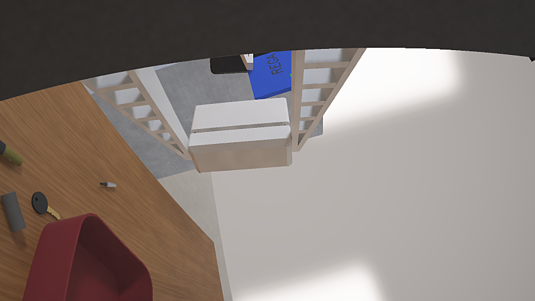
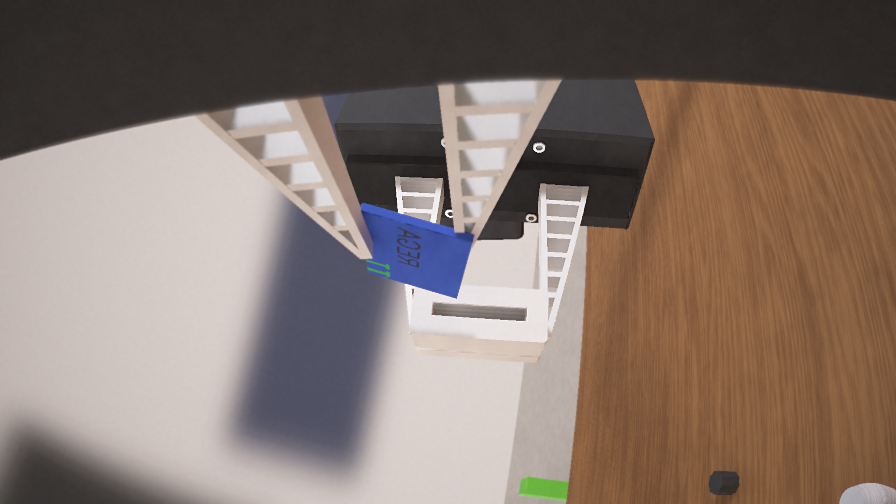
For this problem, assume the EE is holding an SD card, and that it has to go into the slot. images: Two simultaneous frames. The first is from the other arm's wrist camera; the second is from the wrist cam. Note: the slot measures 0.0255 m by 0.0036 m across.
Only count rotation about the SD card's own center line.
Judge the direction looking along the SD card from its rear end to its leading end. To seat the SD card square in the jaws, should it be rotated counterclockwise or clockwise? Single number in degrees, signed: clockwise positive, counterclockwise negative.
-18
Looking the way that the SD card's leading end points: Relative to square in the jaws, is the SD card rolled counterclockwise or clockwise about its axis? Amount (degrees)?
Clockwise, 18°
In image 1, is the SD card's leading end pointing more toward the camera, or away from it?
Toward
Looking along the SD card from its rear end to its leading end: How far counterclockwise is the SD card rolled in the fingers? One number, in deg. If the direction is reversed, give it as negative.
-18
